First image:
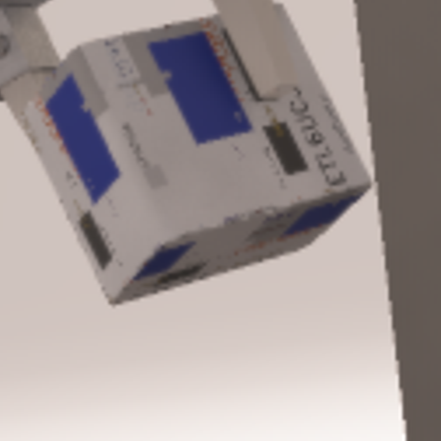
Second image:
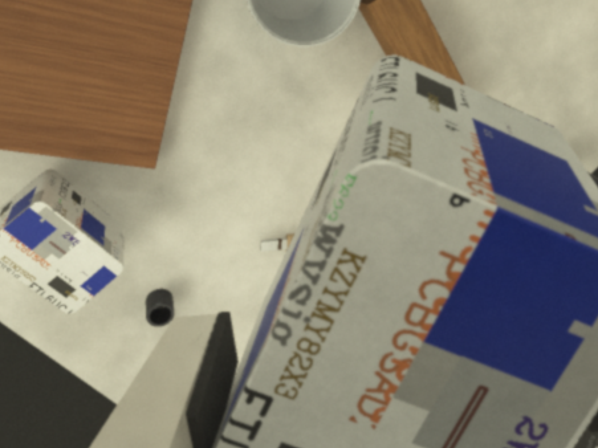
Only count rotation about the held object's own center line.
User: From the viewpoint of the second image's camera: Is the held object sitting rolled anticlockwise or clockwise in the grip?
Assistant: Clockwise
